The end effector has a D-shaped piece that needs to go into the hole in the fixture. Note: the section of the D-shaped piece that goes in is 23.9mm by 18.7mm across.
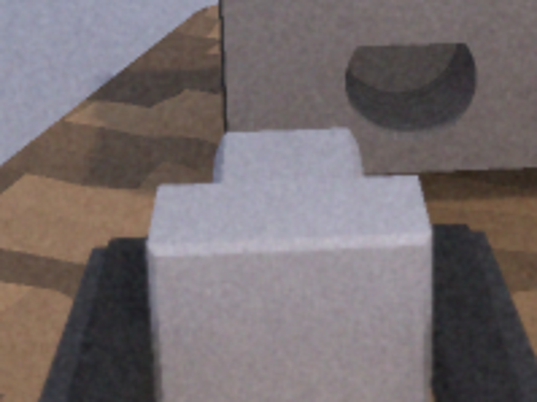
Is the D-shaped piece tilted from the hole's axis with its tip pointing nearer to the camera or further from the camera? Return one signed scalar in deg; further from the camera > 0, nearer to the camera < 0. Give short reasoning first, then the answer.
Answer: If it were straight, the D-shaped piece would be seen about 27° from end-on
It's seen about 27° from end-on
Its rear end leans 27 - 27 = 0°
=> 0
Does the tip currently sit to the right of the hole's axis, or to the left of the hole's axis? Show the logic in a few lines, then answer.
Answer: Tip at [287, 165], hole at [411, 80]
Gap along the axis ≈ 26.3 mm
Pushed straight in, it lands at [286, 98]
Its miss has a component of 126.3 px to the left
Scale that way ≈ 5.4 px/mm
Offset = 126.3 / 5.4 = 23.4 mm
=> Left
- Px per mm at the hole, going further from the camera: 5.0
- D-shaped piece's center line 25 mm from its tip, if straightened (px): [290, 249]
